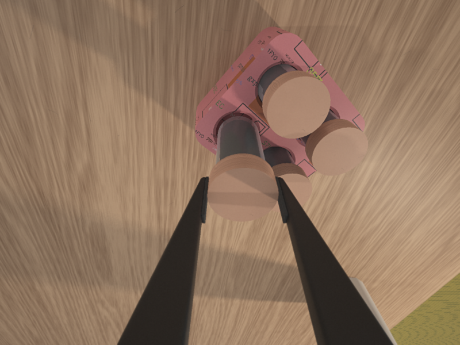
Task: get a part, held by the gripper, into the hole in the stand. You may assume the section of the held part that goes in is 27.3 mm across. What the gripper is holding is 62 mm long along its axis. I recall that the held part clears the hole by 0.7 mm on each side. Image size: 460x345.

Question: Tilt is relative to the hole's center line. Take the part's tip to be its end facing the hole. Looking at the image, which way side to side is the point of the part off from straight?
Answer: Right
